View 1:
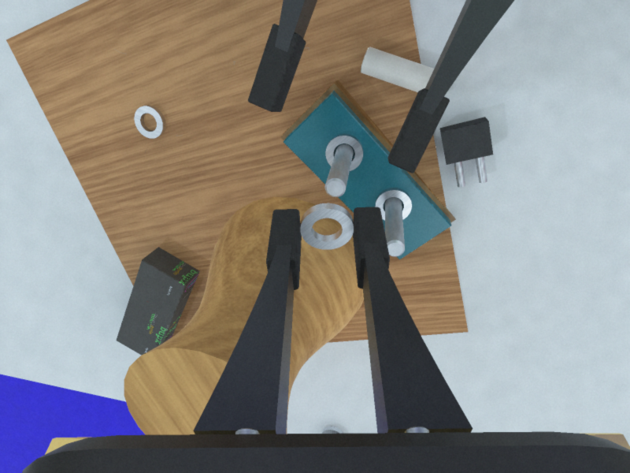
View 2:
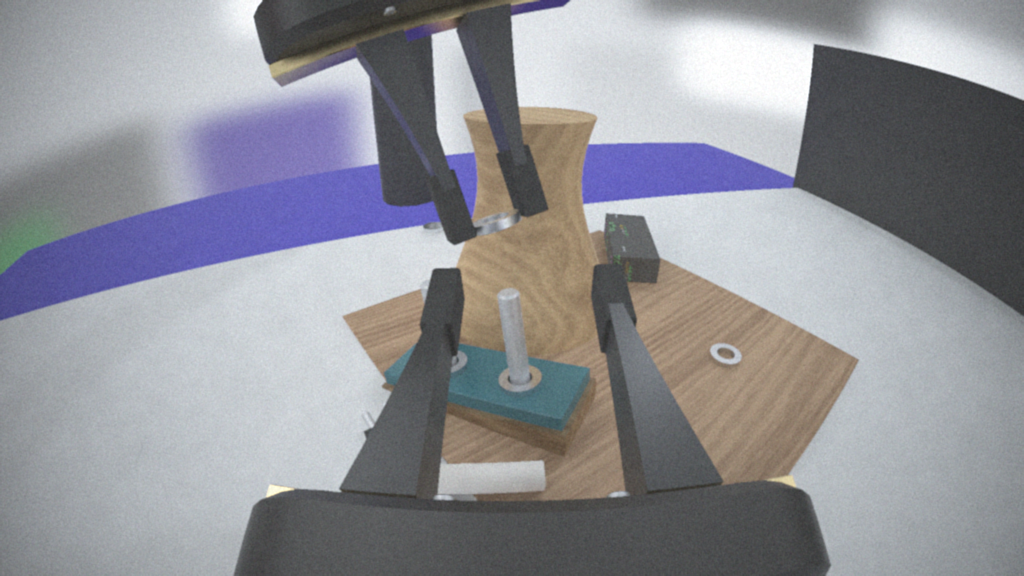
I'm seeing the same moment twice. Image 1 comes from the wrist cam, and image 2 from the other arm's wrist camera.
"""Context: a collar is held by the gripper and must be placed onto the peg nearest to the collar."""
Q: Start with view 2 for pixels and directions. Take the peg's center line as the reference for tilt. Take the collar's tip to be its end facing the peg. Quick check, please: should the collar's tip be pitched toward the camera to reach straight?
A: No
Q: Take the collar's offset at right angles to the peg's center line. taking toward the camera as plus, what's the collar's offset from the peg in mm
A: -2.2 mm
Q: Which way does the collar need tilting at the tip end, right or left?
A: Left
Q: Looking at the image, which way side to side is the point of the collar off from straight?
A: Right
